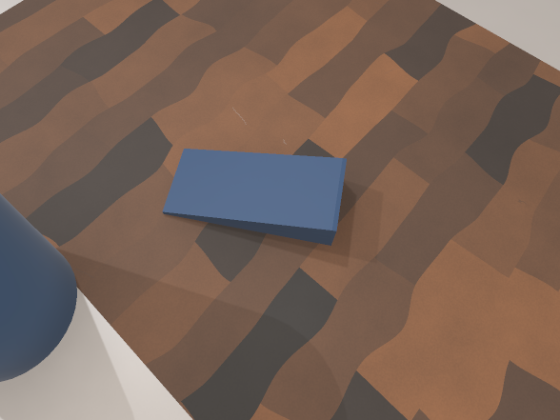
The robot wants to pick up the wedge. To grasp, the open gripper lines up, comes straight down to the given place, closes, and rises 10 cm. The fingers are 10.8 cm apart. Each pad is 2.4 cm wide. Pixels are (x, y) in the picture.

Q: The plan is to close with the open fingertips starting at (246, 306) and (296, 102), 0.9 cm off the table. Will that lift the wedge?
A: Yes.
